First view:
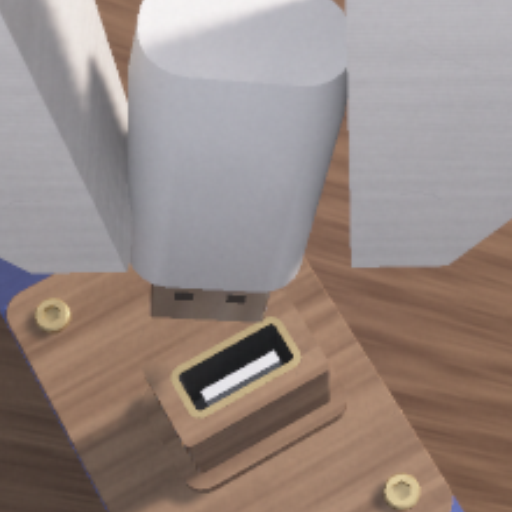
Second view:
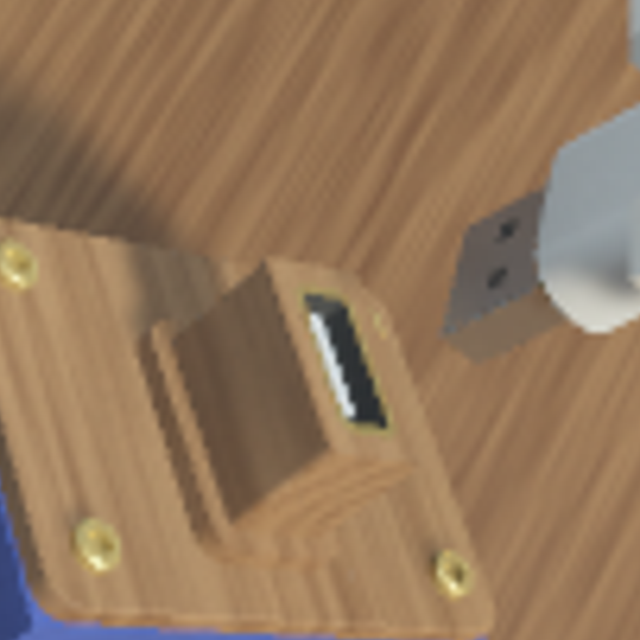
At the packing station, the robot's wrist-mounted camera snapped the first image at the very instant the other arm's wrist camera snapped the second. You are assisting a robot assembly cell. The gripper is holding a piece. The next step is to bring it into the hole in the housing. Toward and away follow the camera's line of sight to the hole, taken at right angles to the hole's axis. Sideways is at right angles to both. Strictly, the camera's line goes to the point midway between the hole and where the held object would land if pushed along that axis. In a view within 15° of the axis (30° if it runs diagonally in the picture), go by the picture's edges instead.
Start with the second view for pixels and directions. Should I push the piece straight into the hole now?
Not yet. Tilt the piece's back end 9° up in the image and 6° away from the camera, pivoting on its tip. Roll it 30° counterclockwise, as seen from its back end. Shift the piece 2.2 mm up in the image and 3.8 mm towards the camera. Then slide it straight in.
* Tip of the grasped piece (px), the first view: [207, 301]
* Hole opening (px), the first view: [236, 367]
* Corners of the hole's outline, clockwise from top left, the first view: [176, 375], [273, 322], [295, 358], [198, 412]
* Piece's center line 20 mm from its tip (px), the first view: [220, 208]
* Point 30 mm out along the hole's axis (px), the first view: [208, 265]
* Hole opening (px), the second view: [345, 360]
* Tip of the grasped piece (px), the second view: [469, 296]
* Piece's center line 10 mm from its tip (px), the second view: [561, 249]
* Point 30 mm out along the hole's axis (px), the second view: [603, 154]
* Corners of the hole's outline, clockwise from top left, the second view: [301, 292], [343, 299], [389, 429], [346, 423]
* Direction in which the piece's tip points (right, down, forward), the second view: [-0.64, 0.33, 0.70]
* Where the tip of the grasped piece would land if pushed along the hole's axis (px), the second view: [381, 365]
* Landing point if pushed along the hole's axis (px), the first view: [217, 335]

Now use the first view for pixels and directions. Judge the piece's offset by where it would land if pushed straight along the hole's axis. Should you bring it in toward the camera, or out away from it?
In toward the camera

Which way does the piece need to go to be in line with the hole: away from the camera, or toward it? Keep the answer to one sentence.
It needs to go toward the camera.
